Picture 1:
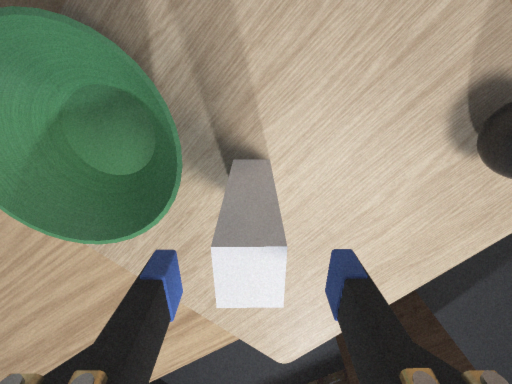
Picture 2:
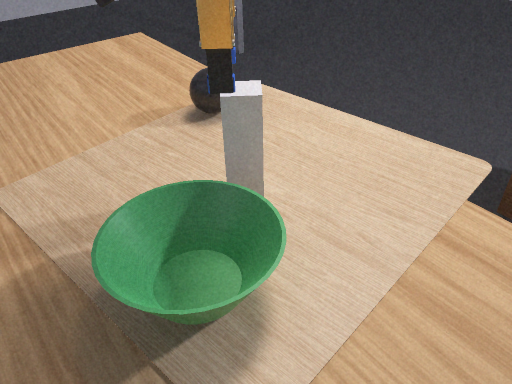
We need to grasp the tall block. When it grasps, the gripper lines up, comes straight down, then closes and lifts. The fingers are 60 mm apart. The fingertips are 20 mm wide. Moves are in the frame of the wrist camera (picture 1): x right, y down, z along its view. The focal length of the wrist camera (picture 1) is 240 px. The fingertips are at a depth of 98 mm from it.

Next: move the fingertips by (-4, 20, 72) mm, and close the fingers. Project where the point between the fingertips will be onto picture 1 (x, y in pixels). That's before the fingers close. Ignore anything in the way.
(249, 265)

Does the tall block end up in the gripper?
No
